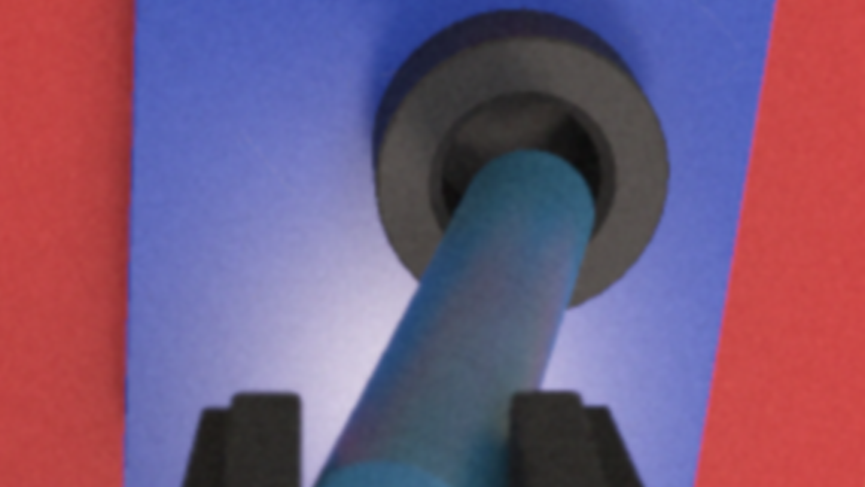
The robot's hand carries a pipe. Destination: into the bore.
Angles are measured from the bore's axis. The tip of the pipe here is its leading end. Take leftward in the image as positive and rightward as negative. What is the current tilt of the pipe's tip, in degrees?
-13°
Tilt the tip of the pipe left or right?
Left
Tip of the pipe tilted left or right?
Right
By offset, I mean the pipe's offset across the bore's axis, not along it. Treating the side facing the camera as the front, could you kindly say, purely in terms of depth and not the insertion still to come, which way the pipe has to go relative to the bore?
Toward the front
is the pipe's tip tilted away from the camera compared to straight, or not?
yes
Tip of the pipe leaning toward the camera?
No
